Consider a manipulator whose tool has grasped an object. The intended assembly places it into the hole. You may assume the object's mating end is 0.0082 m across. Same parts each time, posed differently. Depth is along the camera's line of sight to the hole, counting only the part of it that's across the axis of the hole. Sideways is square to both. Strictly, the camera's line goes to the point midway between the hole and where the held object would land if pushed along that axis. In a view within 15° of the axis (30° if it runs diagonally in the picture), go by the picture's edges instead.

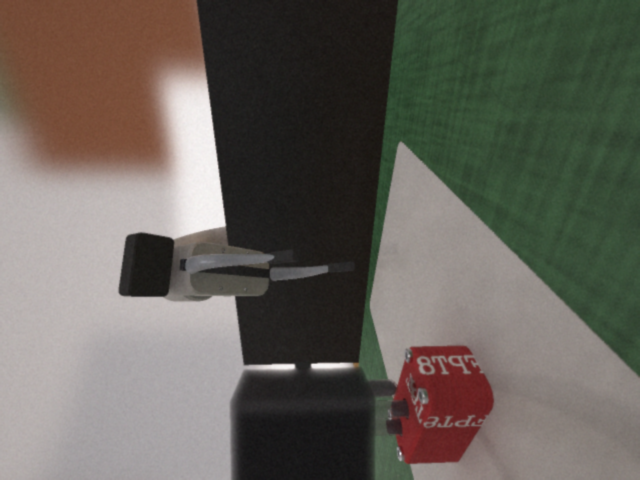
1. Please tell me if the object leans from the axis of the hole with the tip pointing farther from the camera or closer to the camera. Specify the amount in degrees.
0°
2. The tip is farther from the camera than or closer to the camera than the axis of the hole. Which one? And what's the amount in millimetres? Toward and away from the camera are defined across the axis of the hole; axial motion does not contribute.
0 mm
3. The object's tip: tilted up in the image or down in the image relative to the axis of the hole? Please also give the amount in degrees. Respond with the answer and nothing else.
0°
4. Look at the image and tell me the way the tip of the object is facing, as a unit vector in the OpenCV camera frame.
[1.00, 0.00, 0.03]

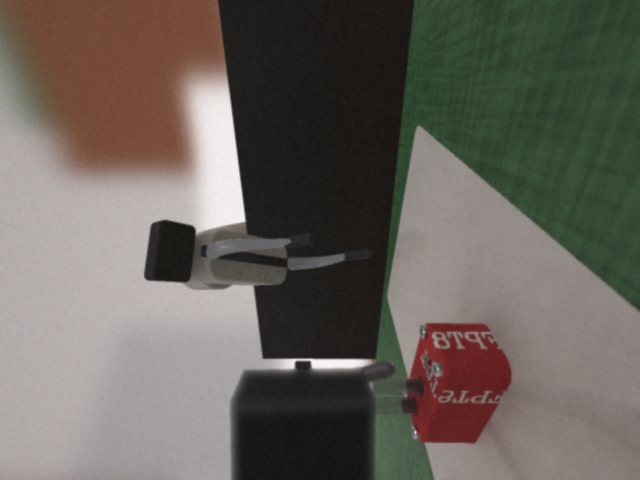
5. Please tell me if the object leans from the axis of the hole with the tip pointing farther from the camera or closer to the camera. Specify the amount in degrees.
closer, 10°
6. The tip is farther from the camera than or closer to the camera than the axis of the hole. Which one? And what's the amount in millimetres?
closer, 5 mm
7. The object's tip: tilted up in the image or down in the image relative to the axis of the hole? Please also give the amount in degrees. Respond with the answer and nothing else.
up, 13°
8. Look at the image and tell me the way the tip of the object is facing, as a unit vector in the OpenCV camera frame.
[0.96, -0.28, -0.09]

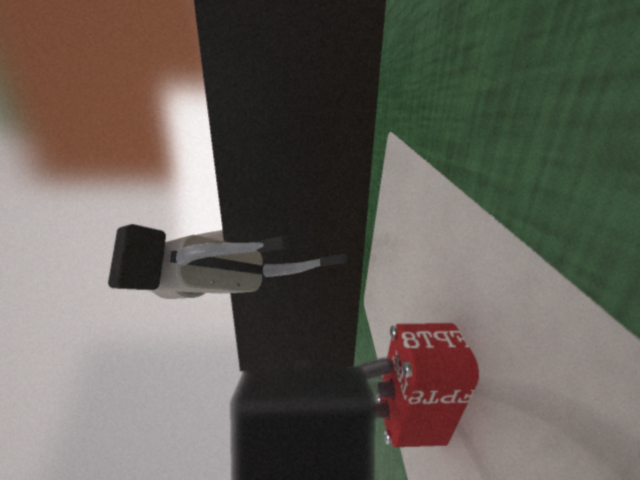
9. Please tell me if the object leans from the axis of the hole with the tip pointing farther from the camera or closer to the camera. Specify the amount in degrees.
closer, 7°
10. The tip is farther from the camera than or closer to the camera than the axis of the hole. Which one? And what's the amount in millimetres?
farther, 2 mm
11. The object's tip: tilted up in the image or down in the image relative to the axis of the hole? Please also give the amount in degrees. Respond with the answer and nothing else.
up, 14°
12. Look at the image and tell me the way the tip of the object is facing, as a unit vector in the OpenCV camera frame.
[0.96, -0.27, 0.02]

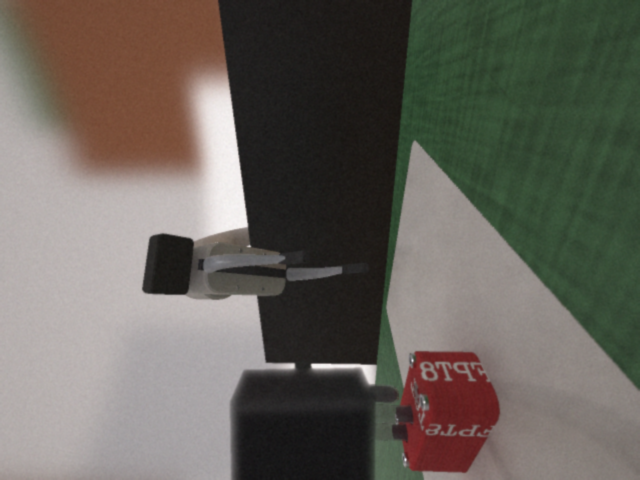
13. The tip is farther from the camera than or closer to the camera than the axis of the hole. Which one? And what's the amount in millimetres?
closer, 1 mm
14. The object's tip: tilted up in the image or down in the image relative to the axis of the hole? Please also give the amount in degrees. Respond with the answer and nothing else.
down, 2°
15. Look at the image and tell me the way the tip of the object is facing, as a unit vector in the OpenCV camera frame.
[1.00, 0.02, -0.06]

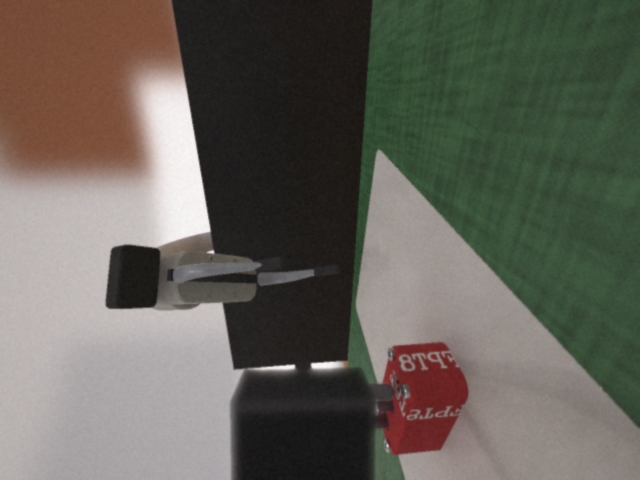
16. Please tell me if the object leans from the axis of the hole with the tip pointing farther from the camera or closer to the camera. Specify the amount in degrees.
farther, 6°
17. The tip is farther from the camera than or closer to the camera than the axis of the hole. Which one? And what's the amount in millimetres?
closer, 5 mm
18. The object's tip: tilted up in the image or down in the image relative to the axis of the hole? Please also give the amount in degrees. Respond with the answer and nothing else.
down, 5°
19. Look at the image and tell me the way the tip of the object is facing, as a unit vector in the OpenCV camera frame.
[0.99, 0.09, 0.13]
